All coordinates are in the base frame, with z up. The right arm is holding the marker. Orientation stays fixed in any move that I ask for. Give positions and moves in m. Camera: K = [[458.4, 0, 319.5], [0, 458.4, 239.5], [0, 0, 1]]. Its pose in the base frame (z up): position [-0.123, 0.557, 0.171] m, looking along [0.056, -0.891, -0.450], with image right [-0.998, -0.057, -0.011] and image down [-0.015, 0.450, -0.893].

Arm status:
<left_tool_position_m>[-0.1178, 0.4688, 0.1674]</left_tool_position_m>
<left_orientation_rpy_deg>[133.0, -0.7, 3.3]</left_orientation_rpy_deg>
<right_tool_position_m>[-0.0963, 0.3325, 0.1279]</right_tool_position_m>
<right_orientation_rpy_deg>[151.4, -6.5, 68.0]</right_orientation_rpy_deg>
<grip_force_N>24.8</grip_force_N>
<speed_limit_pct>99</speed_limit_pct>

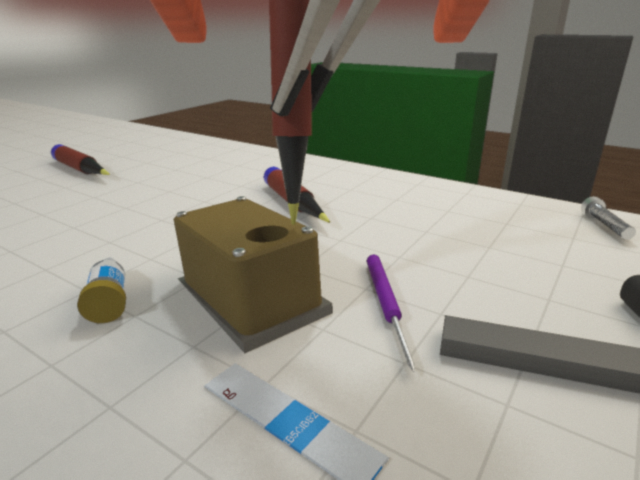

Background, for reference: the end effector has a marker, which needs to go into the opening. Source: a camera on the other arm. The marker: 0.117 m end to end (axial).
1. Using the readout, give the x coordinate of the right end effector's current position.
-0.0963 m
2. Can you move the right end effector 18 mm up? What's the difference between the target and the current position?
[0.0000, 0.0000, 0.0180]
